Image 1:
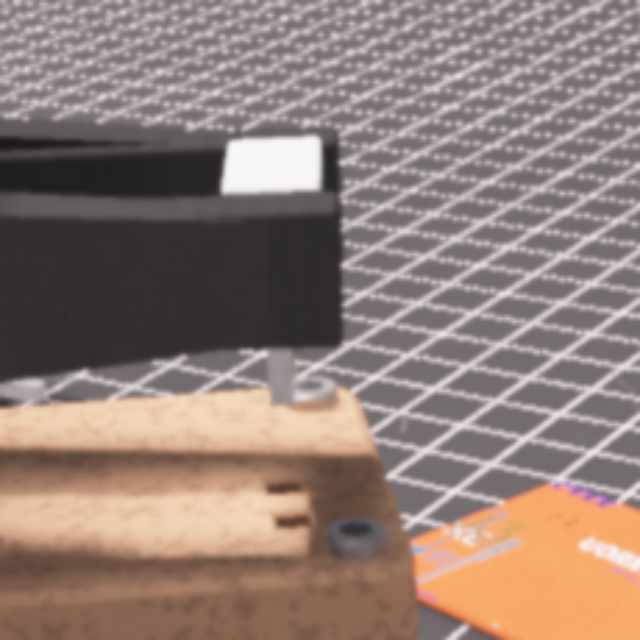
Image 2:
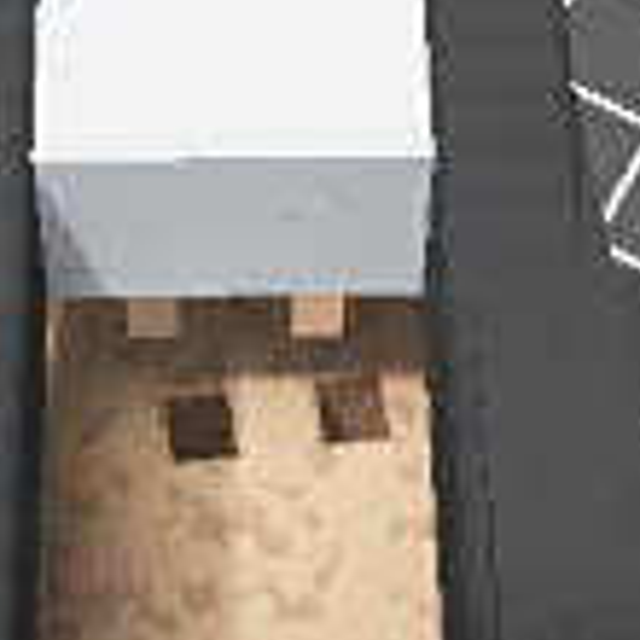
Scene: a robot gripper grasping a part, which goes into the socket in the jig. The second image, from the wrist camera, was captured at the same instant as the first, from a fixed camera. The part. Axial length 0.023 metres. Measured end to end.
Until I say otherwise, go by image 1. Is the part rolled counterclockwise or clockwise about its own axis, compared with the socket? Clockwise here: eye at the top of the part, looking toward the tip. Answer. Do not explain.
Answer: clockwise
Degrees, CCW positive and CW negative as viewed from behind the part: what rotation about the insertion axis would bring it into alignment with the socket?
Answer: 7.3°
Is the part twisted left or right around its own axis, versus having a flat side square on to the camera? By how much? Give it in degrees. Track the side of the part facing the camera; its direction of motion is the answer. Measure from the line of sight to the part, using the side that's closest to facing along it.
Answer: left, 2.0°
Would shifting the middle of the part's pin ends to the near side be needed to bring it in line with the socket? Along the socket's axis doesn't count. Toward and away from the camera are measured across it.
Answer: yes
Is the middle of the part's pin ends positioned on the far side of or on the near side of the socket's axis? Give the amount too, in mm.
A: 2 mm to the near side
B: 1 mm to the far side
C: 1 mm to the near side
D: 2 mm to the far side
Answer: D
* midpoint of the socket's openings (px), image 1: [288, 501]
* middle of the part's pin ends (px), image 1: [283, 387]
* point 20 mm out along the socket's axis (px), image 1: [280, 315]
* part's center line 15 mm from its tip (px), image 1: [276, 244]
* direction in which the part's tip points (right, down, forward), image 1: [0.08, 0.94, 0.33]
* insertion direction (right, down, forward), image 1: [0.08, 0.94, 0.34]
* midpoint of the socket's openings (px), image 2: [276, 414]
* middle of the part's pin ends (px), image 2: [234, 313]
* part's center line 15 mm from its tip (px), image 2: [232, 159]
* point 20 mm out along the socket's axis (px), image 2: [287, 225]
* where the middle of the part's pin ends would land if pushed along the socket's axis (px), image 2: [231, 417]
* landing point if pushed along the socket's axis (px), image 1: [287, 492]
